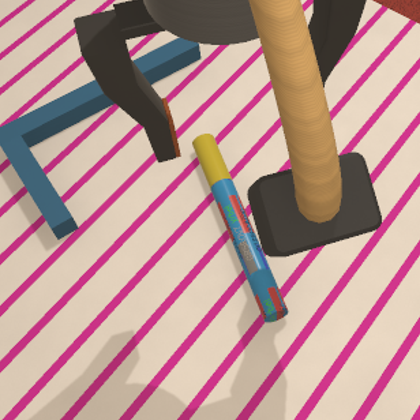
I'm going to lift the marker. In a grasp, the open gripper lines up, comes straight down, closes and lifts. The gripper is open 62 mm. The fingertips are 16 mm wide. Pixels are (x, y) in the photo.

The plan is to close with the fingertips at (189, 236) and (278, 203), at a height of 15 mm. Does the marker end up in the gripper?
No
